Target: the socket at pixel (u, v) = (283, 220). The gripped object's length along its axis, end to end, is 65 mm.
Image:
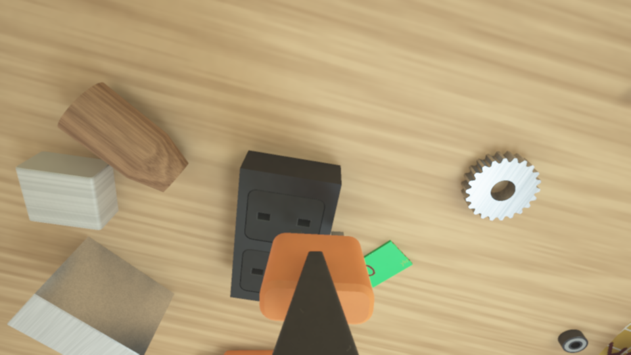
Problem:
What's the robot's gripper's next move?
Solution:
Tilt the gripped object's back end 13.7 deg away from the viewer, pivoting on its tip. Turn it 6.6 deg clockwise, as seen from its back end. Shift the gripped object 18.2 mm to the left and 1.1 mm toward the viewer. Then push it straight in.

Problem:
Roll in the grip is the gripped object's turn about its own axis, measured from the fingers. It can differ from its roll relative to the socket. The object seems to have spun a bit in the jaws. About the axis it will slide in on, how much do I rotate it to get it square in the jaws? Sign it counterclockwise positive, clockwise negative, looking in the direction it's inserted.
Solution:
3.0°

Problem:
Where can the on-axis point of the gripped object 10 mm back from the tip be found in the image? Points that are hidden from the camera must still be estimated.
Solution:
(316, 241)

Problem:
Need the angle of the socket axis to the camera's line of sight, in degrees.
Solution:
35.4

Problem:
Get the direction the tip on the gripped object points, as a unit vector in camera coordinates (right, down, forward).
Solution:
[0.00, -0.25, 0.97]

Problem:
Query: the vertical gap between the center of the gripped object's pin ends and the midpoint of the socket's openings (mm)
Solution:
6.9

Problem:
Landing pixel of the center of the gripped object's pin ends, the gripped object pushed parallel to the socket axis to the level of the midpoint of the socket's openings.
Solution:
(316, 225)

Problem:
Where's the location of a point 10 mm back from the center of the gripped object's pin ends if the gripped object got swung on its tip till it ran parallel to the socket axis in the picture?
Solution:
(315, 245)
